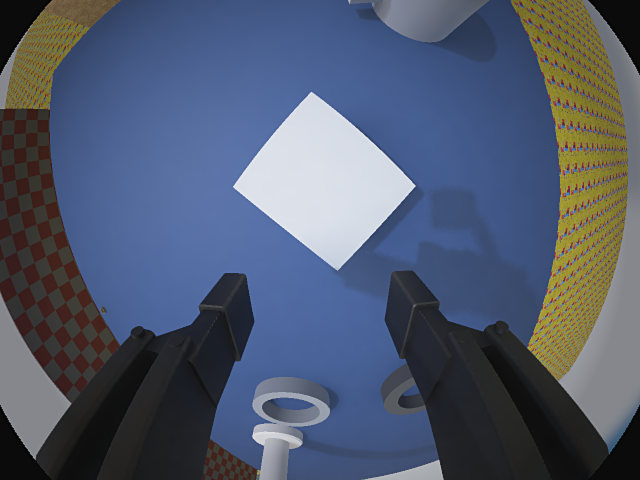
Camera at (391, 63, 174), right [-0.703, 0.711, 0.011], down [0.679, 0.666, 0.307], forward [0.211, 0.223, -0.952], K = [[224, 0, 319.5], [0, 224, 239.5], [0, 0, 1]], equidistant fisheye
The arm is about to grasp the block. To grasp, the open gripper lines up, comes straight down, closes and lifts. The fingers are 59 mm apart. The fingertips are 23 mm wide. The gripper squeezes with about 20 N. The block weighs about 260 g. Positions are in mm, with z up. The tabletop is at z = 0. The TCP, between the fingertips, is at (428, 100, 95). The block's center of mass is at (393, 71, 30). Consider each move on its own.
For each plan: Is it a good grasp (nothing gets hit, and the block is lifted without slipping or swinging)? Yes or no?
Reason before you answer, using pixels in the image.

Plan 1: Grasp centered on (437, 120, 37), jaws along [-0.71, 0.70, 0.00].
Open fingertips: (287, 278) and (371, 277)
Their height above the table: 37 mm
Way in: clear.
Between the pads: nothing. They close 6 mm to the side of it.
Answer: No

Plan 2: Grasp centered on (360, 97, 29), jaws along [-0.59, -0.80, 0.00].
Open fingertips: (381, 131) and (391, 218)
Their height above the table: 29 mm
Way in: clear.
The fingers overlap it by 31 mm from their tips.
They meet a corner or a slope.
That's too steep for friction to hold.
Answer: No
